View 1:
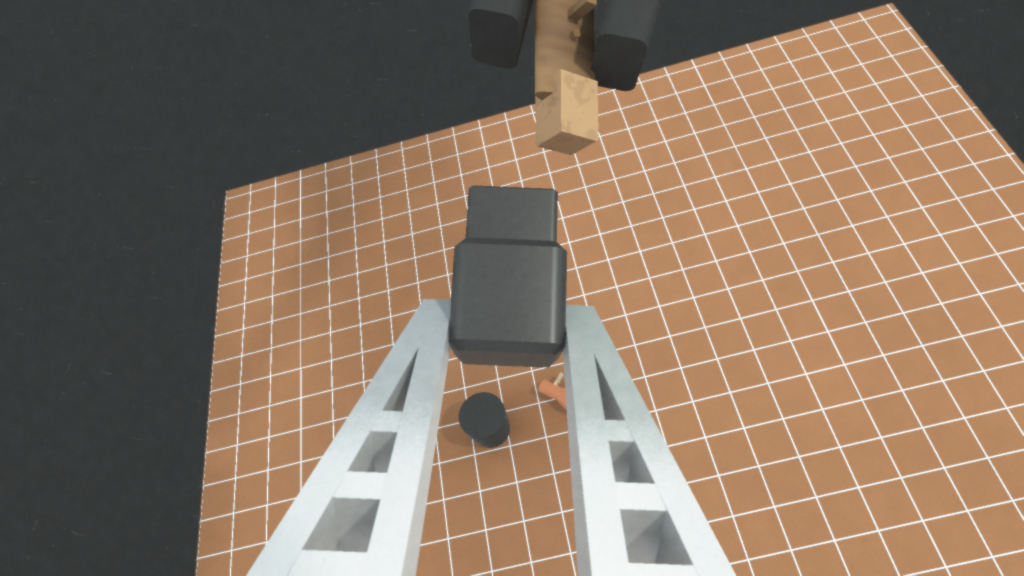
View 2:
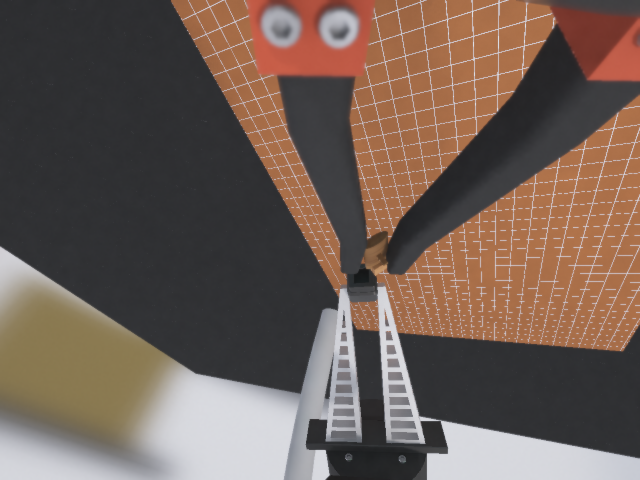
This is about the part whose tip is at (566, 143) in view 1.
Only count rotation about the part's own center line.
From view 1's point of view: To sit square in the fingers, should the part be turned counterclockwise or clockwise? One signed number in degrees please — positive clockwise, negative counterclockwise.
-32

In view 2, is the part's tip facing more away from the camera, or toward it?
away

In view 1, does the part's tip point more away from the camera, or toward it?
toward
